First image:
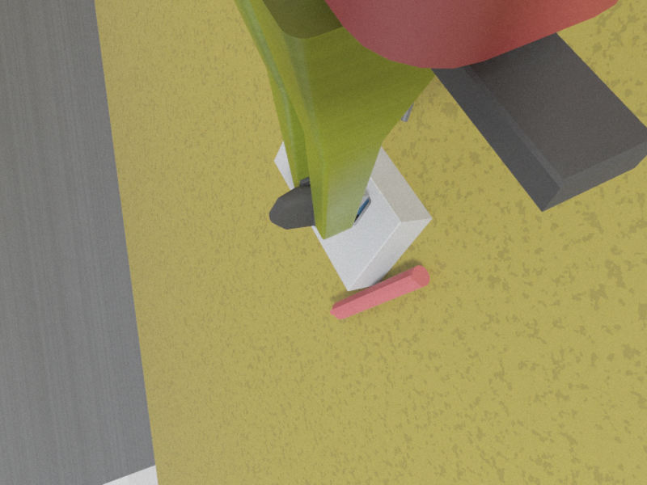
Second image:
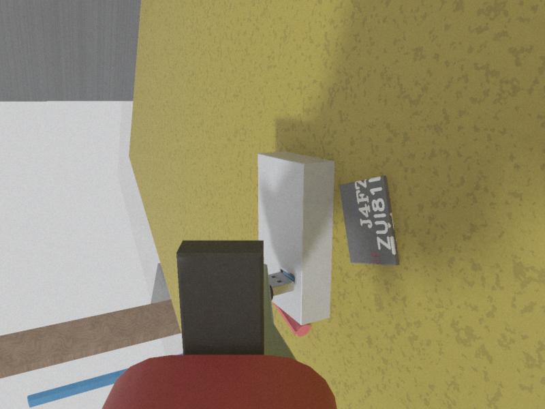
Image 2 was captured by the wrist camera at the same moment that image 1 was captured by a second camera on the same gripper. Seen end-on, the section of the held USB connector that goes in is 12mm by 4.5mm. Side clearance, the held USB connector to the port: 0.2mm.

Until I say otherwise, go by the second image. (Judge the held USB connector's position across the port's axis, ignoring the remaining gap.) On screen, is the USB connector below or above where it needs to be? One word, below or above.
below

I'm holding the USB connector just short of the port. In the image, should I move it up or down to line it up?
up

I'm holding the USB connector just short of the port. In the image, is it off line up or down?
down

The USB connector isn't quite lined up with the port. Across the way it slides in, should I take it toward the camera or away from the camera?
away

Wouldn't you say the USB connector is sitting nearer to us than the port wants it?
Yes

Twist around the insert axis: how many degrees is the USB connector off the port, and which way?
3°, clockwise

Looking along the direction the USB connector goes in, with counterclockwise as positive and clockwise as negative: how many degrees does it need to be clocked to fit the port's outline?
3°
